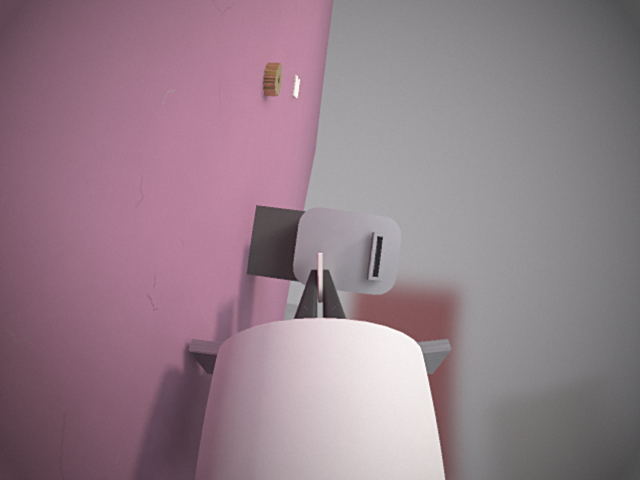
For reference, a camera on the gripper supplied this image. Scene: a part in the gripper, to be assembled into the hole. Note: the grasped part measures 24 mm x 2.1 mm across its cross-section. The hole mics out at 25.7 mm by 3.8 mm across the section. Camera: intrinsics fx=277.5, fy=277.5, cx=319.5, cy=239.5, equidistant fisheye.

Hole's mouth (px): [377, 256]
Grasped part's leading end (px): [318, 273]
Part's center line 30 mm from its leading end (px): [320, 277]
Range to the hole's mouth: 17.5 cm
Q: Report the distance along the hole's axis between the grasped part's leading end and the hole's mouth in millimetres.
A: Can't tell exactly when looking along the axis: probably 1 to 20 mm. A look from the side would settle it.
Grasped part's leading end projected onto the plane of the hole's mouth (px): [318, 272]
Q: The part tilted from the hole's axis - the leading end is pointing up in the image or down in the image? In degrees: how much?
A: Up, 1 degree
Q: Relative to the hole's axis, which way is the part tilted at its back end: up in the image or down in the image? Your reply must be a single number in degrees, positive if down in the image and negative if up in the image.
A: 1
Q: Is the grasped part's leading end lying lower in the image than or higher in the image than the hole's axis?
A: Lower
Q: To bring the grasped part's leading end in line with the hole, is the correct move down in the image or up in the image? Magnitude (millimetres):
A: Up, 9.7 mm
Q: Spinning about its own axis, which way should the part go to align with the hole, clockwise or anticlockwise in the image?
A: It should go clockwise.
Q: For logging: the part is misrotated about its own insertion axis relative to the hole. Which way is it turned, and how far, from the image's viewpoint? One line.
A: counterclockwise 8 degrees
